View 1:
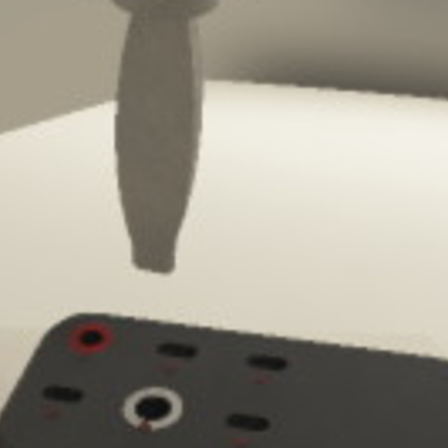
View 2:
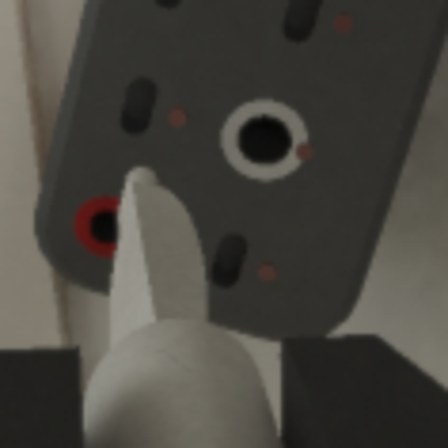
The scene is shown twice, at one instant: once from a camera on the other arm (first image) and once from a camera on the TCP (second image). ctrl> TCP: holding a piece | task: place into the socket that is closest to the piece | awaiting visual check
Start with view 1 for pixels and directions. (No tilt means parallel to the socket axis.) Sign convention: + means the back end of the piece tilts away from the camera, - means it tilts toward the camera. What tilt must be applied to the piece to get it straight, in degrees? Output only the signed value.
+10
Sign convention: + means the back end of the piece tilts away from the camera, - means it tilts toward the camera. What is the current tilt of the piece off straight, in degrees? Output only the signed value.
-10
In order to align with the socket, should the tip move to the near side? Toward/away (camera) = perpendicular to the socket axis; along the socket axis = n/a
no
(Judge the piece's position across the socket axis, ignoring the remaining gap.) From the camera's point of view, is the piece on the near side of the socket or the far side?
The near side.
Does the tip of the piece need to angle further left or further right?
Further right
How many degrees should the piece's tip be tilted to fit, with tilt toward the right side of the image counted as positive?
5°
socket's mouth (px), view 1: (177, 350)
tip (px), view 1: (153, 265)
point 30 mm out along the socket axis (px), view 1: (165, 197)
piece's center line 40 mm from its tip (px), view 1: (161, 52)
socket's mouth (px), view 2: (138, 106)
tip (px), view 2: (137, 198)
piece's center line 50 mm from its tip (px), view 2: (175, 416)
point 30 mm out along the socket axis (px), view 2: (100, 219)
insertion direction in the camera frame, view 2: [0.17, -0.35, 0.92]
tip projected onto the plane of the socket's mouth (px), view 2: (158, 128)
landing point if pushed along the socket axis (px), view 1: (161, 359)
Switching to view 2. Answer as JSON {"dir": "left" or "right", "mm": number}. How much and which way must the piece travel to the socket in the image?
{"dir": "left", "mm": 2.7}
